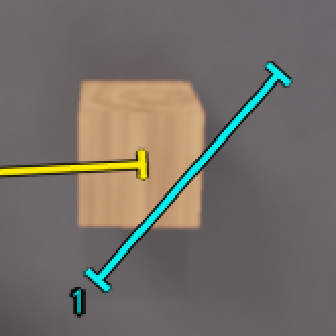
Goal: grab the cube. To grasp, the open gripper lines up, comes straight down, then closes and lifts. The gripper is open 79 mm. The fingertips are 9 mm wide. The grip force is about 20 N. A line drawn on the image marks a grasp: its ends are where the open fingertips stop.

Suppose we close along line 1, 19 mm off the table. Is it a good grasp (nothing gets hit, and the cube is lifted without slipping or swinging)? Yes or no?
No
